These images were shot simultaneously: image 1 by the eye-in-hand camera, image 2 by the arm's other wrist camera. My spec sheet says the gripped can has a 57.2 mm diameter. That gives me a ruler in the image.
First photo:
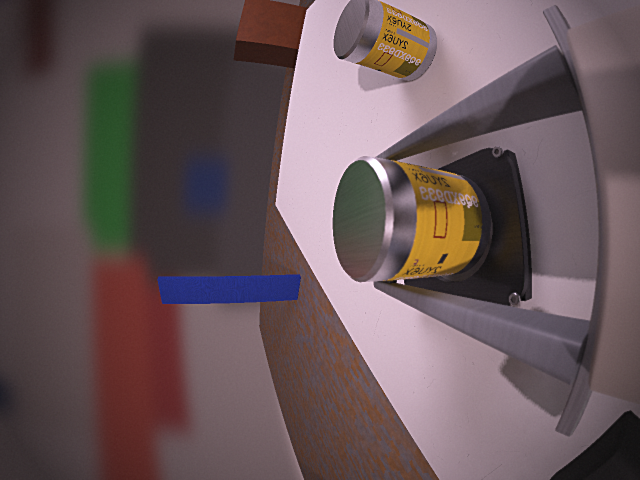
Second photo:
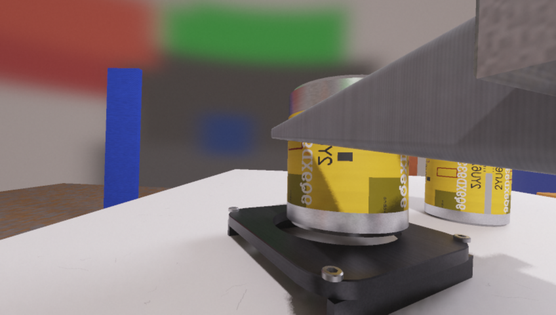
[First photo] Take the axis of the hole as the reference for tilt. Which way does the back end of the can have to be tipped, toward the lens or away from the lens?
Toward the lens
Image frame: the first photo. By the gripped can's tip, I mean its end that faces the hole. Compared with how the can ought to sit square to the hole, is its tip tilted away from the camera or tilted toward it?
Toward it
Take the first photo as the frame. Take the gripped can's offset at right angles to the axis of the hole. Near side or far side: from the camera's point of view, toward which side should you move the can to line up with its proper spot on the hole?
Far side
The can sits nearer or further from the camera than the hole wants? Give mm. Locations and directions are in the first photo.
Nearer, 4.6 mm.
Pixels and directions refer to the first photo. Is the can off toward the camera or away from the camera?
toward the camera
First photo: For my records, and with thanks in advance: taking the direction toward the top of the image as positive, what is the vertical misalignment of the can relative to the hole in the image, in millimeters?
+3.1 mm
